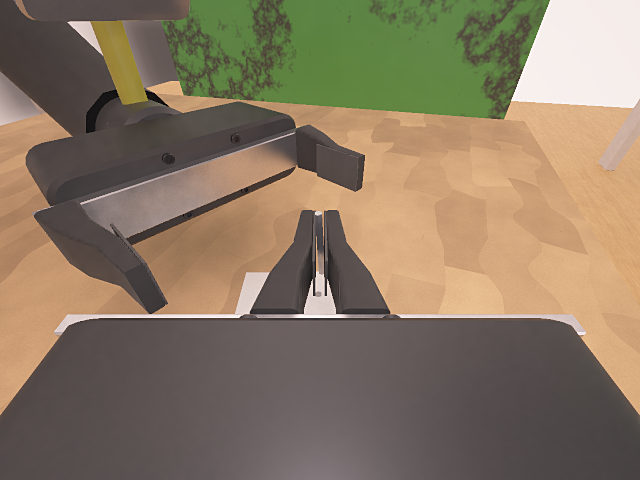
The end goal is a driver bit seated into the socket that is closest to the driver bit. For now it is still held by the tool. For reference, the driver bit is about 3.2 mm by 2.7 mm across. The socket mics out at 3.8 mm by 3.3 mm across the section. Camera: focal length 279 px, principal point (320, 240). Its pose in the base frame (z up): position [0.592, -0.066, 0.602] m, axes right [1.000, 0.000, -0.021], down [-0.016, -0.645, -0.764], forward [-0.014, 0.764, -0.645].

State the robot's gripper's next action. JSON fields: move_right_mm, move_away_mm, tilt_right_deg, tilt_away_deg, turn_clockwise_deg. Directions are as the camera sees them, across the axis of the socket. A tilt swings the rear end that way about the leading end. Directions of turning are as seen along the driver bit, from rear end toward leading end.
{"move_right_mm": -2.1, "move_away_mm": -0.8, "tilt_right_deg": 2, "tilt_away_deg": -2, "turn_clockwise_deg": 0}
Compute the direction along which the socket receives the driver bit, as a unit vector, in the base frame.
[0.00, 0.00, -1.00]
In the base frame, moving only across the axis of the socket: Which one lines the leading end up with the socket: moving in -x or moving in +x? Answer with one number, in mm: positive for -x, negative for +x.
2.0
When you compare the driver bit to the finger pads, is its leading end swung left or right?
Right
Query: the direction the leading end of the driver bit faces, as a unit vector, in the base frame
[0.03, -0.03, -1.00]
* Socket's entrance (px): (318, 294)
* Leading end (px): (322, 272)
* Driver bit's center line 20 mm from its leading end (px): (319, 237)
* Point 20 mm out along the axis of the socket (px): (317, 264)
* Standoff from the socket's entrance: 13.9 mm
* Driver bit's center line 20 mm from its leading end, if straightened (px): (321, 238)
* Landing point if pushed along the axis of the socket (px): (322, 292)
